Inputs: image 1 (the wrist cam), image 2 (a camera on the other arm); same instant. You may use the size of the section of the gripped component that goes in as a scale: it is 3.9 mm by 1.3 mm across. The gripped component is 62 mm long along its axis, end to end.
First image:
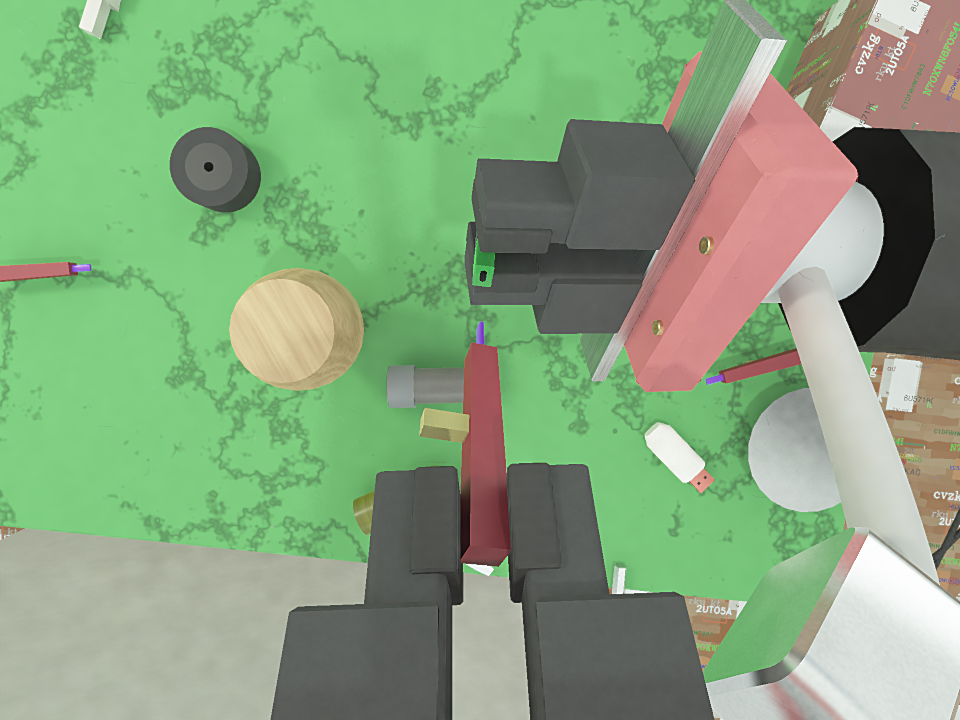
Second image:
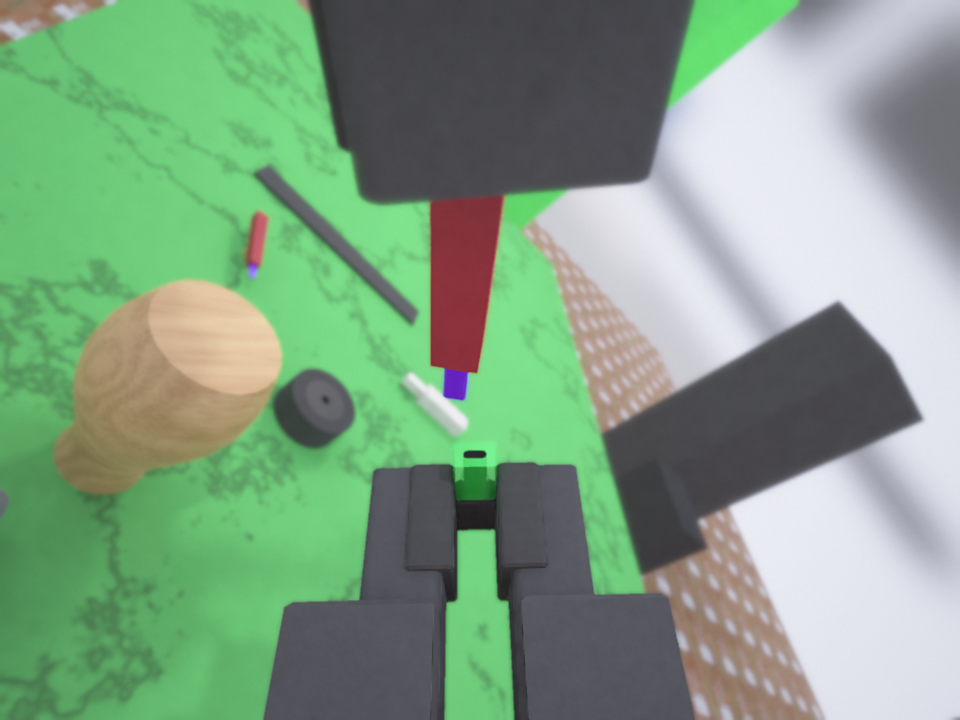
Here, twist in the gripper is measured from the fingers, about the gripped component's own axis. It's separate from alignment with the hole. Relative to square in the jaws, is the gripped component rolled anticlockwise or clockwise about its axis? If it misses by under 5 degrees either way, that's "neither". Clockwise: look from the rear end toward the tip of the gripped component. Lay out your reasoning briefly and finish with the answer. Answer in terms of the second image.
Across its tip, its midline runs from [442, 394] to [466, 398]
Square in the fingers, that would run from [442, 397] to [466, 395]
So it's rolled about 17° clockwise
So: Clockwise
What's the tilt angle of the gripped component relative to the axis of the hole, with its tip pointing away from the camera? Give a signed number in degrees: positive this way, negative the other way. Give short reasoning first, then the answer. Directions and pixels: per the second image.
If it were straight, the gripped component would be seen about 42° from end-on
It's seen about 40° from end-on
Its rear end leans 42 - 40 = 2° nearer to the camera, so its tip points further from the camera
So: 2
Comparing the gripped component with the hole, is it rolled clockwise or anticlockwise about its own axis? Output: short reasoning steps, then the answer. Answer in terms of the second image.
Across its tip, its midline runs from [442, 394] to [466, 398]
Matched to the hole, that would run from [442, 396] to [466, 397]
So it's rolled about 9° clockwise
So: Clockwise
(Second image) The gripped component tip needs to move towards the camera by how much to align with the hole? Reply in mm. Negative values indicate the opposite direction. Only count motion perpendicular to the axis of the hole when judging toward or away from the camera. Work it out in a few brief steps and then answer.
The second image: tip at [454, 396], hole at [474, 454]
The first image: tip at [480, 326], hole at [483, 276]
Let g be the gap along the axis, d the offset away from the second image's camera, and s the offset to the right in the second image
s ≈ -3.1 mm
In the second image it looks 9.2 mm out along the axis: 0.59 g + 0.81 d + 0.02 s = 9.2
In the first image it looks 0.0 mm across the axis (right is positive): -1.0 d + 0.06 s = 0.0
Solving: g = 16.0 mm, d = -0.2 mm
So: -0.2
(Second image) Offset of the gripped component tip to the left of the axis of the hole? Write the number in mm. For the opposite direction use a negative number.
3.1
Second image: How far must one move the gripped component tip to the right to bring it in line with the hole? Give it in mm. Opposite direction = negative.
3.1
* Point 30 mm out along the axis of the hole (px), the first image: [478, 361]
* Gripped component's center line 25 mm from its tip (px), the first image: [481, 401]
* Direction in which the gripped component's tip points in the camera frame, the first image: [-0.02, -0.74, 0.67]
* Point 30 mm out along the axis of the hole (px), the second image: [472, 328]
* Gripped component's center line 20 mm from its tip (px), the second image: [461, 301]
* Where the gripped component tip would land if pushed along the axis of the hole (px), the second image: [457, 455]
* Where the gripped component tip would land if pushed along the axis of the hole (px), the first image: [482, 284]
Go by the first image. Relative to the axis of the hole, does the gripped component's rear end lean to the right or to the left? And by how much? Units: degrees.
3 degrees right
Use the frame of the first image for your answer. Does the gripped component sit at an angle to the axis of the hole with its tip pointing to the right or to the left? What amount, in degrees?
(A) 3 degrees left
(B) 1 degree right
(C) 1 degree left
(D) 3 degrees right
A
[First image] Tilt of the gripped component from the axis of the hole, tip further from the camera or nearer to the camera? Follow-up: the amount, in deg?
5 degrees further
